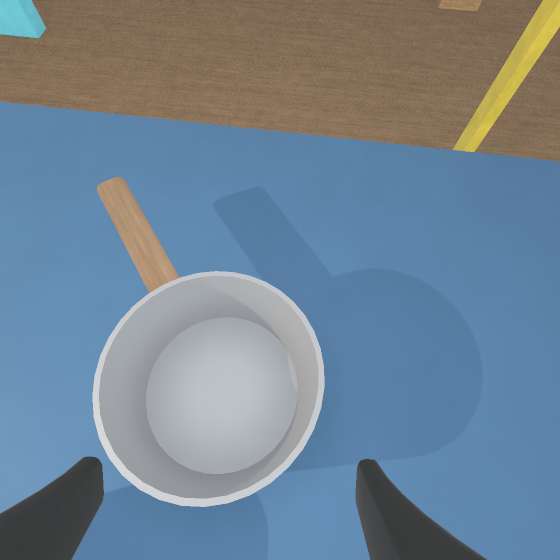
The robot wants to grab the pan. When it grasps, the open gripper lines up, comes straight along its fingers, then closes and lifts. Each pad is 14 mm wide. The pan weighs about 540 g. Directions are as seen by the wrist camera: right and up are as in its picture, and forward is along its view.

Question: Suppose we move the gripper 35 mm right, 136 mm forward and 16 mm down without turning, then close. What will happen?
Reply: It swings in the fingers, since they grip too far from its center of mass.
